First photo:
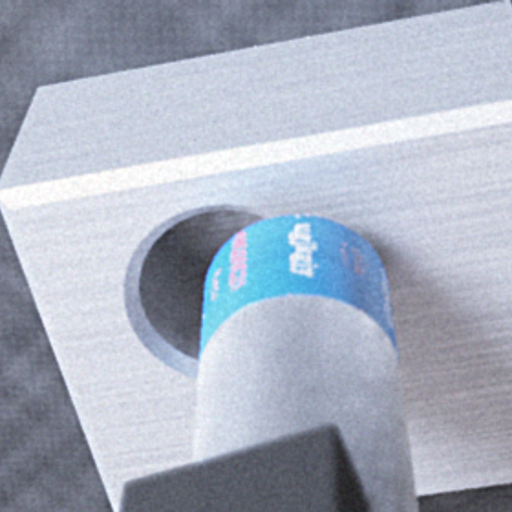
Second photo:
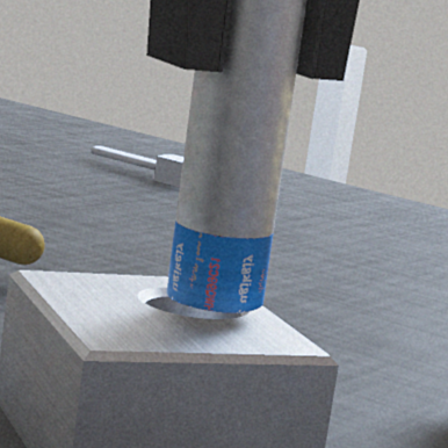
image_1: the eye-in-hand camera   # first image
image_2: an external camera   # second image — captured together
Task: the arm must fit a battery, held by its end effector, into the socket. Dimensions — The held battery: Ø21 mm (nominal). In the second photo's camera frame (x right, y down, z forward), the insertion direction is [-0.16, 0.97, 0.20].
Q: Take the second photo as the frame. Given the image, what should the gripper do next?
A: Move the battery 4.3 mm left and 7.3 mm away from the camera. Then push it straight in.
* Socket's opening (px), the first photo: [229, 299]
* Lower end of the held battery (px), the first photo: [297, 294]
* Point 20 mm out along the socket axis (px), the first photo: [219, 400]
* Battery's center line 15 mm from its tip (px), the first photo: [299, 371]
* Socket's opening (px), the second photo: [194, 302]
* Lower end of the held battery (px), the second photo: [214, 299]
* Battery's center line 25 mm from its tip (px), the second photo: [230, 186]
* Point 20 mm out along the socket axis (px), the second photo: [206, 214]
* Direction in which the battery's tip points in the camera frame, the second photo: [-0.15, 0.96, 0.23]
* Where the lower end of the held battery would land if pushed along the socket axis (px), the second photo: [212, 313]
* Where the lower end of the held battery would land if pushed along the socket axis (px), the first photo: [297, 279]
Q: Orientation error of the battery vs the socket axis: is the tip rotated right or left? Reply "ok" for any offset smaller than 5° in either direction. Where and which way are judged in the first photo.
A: ok
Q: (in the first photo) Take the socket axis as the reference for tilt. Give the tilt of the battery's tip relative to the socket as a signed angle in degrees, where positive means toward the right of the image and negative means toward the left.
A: -2°
